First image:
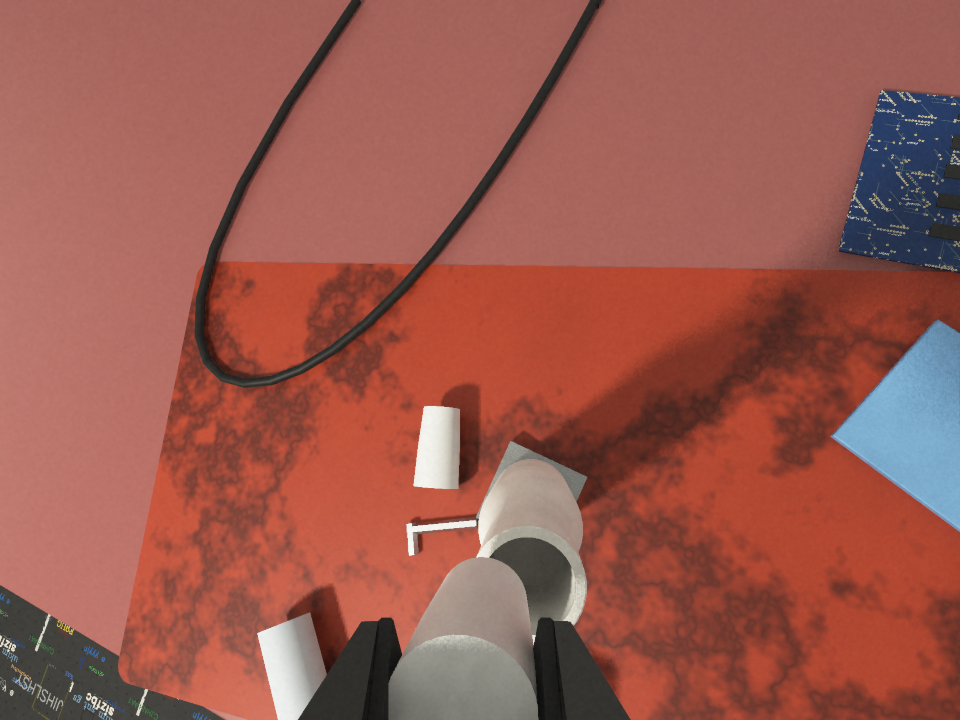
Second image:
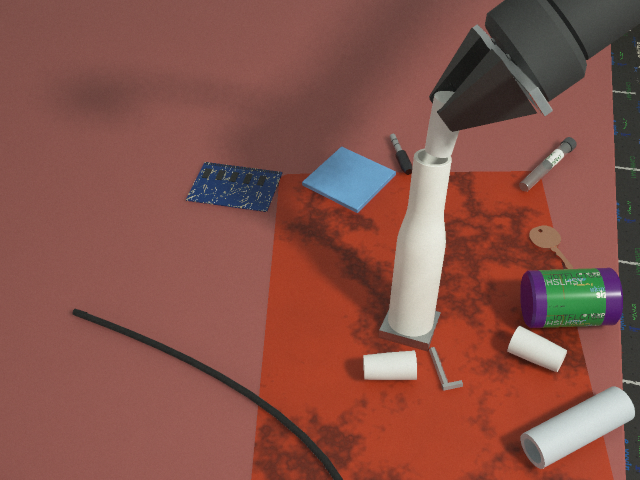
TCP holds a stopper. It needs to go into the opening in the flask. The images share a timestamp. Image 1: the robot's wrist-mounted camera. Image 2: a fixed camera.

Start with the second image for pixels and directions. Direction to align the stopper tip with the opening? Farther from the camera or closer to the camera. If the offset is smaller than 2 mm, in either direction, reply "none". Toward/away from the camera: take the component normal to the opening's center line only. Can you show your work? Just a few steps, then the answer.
The second image: tip at (438, 151), opening at (432, 157)
The first image: tip at (483, 601), opening at (528, 585)
Let g be the gap along the axis, d the offset away from the second image's camera, and s the offset to the right in the second image
s ≈ 3.1 mm
In the second image it looks 4.4 mm out along the axis: 0.88 g + 0.48 d = 4.4
In the first image it looks -9.3 mm across the axis (right is positive): 0.98 d - 0.21 s = -9.3
Solving: g = 9.8 mm, d = -8.8 mm
=> farther

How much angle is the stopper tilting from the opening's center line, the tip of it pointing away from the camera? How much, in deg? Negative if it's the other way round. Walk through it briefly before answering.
If it were straight, the stopper would be seen about 62° from end-on
It's seen about 63° from end-on
Its tail end leans 63 - 62 = 1° farther from the camera, so its tip points closer to the camera
=> -1

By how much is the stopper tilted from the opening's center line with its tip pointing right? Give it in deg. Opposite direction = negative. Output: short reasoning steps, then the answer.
Tip at (438, 151)
10 mm back along its center line: (441, 138)
If it were straight, that would be at (440, 138)
The difference has a component of 1.4 px right
At about 1.5 px/mm, that's 1.4 / 1.5 = 0.9 mm
Its tail end leans asin(0.9 / 10) = 5° that way, so its tip points left
=> -5
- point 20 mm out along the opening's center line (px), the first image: (527, 615)
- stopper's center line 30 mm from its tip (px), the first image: (467, 677)
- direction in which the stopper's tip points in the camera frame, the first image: [0.09, 0.01, 1.00]
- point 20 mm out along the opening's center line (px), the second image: (436, 131)
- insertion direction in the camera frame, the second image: [-0.03, 0.81, 0.58]
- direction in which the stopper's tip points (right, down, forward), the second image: [-0.13, 0.81, 0.57]
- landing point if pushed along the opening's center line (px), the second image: (436, 163)
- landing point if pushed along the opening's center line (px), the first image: (486, 587)
